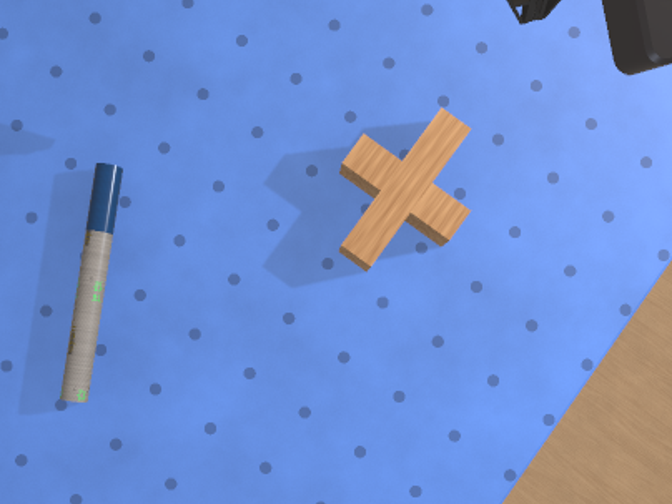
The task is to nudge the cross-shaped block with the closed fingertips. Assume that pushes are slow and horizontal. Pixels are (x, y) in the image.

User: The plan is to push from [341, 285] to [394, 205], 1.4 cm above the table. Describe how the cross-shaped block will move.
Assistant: It slides along with almost no turn.
